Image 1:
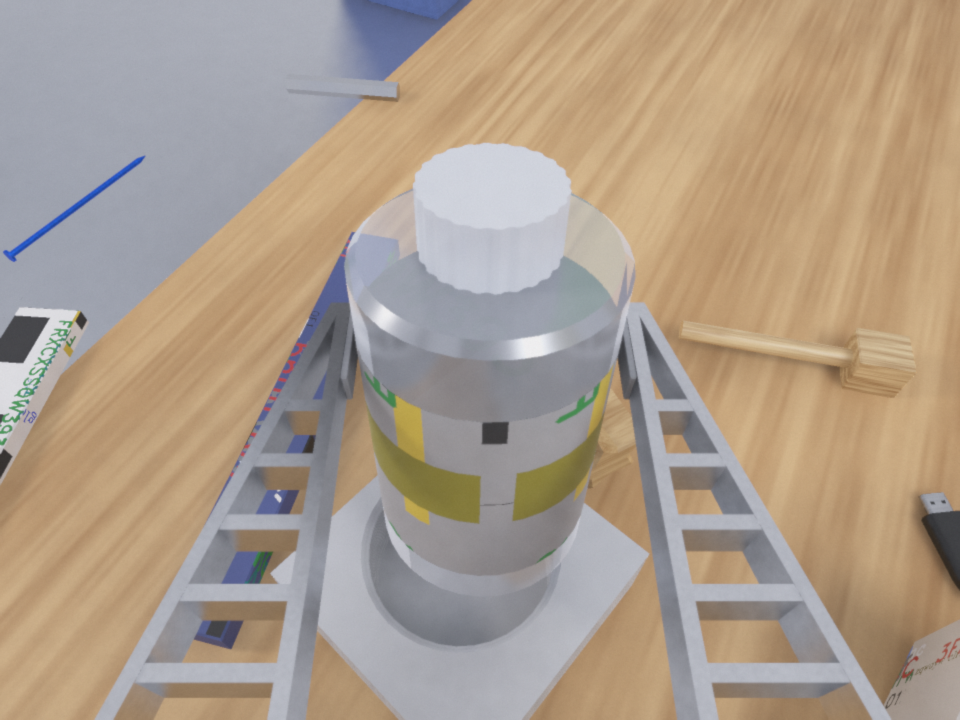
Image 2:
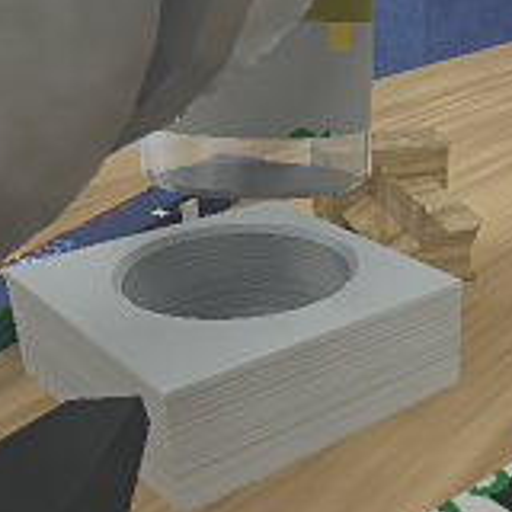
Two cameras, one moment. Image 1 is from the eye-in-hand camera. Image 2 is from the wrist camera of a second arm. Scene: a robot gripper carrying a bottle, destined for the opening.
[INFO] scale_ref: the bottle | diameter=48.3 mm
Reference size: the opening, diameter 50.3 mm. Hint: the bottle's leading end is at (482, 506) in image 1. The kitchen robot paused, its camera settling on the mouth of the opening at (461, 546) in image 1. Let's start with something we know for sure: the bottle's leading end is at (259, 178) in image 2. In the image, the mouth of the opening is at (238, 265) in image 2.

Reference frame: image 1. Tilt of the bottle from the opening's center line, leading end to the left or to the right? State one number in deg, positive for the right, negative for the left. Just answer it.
-1

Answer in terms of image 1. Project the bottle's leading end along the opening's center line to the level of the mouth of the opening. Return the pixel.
(481, 536)

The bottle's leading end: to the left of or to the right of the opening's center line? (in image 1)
right

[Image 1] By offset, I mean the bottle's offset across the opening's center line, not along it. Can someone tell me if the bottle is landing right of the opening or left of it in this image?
It's landing right of it.

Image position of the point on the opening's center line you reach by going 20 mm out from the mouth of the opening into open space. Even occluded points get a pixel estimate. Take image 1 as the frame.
(459, 516)

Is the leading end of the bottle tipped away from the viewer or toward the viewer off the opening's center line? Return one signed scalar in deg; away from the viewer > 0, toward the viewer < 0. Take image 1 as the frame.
-7

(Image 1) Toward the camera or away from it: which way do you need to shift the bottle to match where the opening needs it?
Toward

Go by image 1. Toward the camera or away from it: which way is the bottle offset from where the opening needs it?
Away

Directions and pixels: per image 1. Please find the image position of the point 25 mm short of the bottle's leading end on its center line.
(483, 447)

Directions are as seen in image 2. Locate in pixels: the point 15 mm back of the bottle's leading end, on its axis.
(257, 108)

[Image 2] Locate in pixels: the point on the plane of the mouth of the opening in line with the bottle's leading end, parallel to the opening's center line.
(265, 262)

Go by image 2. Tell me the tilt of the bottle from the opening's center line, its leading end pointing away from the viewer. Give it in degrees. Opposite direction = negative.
-7
